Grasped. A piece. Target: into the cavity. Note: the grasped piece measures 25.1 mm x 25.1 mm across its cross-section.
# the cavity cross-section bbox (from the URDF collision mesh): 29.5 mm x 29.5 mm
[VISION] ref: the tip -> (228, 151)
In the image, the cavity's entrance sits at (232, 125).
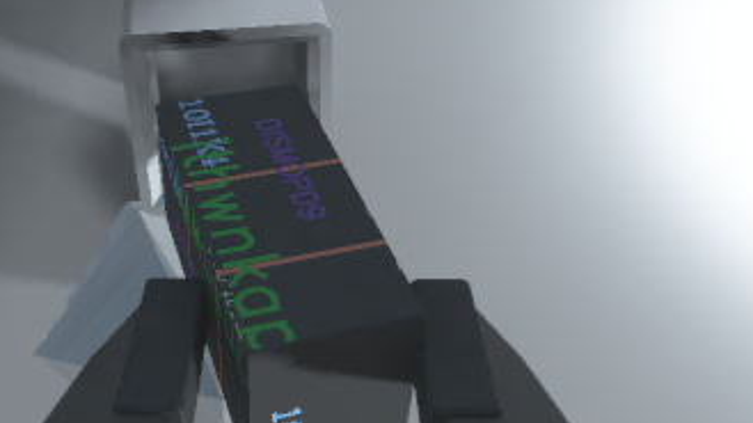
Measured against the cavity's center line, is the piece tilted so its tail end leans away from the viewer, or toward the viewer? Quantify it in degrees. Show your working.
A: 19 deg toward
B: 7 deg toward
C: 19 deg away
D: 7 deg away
Tip at (228, 151)
50 mm back along its center line: (313, 348)
If it were straight, that would be at (245, 328)
The difference has a component of 32.6 px away from the viewer
At about 5.29 px/mm, that's 32.6 / 5.29 = 6.2 mm
Its tail end leans asin(6.2 / 50) = 7° that way, so its tip points toward the viewer
=> D

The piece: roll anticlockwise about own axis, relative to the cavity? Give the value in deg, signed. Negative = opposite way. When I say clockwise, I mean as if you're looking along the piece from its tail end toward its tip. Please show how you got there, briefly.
Across its tip, its midline runs from (162, 162) to (292, 141)
Matched to the cavity, that would run from (163, 163) to (292, 140)
So it's rolled about 1° clockwise
=> -1

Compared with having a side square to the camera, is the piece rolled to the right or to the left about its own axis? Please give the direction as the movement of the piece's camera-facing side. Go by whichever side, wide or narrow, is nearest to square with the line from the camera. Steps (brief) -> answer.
Across its tip, its midline runs from (162, 162) to (292, 141)
Square to the camera, that would run from (167, 177) to (290, 125)
So it's rolled about 17° to the right
=> right

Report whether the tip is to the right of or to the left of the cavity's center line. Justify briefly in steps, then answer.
Tip at (228, 151), cavity at (232, 125)
Gap along the axis ≈ 9.0 mm
Pushed straight in, it lands at (226, 127)
Its miss has a component of 5.6 px to the left
Scale that way ≈ 5.31 px/mm
Offset = 5.6 / 5.31 = 1.1 mm
=> left

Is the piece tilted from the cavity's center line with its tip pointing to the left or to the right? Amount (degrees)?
left, 11 deg

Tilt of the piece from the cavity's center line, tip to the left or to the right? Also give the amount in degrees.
left, 11 deg
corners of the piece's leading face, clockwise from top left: (157, 104), (294, 84), (291, 193), (167, 214)
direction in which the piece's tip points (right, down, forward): [-0.29, -0.67, 0.68]
